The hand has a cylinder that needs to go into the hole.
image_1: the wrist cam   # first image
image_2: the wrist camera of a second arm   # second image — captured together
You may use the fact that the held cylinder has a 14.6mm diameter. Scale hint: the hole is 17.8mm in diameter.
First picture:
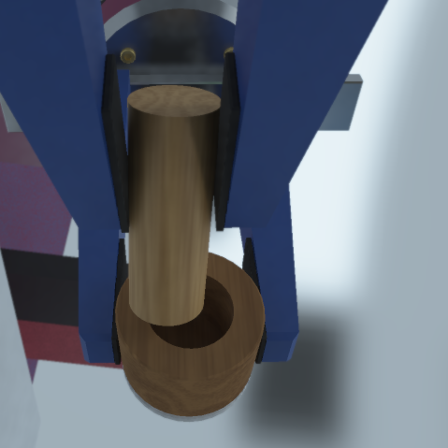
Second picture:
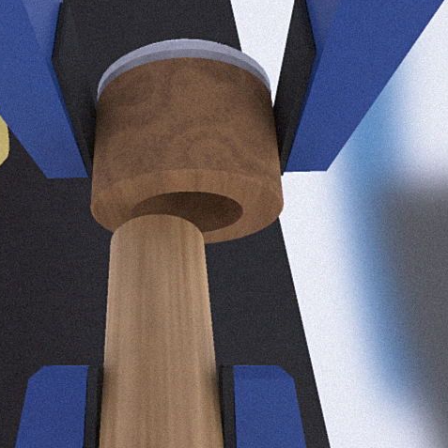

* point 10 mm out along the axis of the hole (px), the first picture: (191, 281)
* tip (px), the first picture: (166, 300)

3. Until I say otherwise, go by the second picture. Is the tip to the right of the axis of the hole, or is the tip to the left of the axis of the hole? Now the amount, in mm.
left, 4.7 mm

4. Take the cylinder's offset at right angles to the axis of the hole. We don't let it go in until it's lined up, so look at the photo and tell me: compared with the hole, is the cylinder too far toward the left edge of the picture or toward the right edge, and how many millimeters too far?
Toward the left edge, 4.7 mm
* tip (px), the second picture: (157, 244)
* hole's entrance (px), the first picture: (190, 308)

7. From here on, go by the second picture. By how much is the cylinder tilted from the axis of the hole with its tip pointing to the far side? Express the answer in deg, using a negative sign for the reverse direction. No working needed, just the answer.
+18
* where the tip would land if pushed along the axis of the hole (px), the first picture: (166, 312)
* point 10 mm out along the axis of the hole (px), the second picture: (188, 276)
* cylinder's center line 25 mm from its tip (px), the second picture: (160, 405)
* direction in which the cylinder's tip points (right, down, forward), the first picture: [-0.03, 0.84, 0.54]
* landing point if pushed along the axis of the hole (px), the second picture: (157, 217)
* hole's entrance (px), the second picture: (187, 214)
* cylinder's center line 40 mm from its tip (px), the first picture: (174, 101)

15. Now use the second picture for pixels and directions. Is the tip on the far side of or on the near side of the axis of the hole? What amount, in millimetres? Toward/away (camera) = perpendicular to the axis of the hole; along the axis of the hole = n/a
far side, 1.0 mm

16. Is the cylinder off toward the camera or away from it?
away
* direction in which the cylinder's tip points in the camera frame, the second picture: [-0.03, -0.71, 0.70]

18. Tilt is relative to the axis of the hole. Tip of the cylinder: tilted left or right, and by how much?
Left by 2°

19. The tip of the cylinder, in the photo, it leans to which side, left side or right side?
left
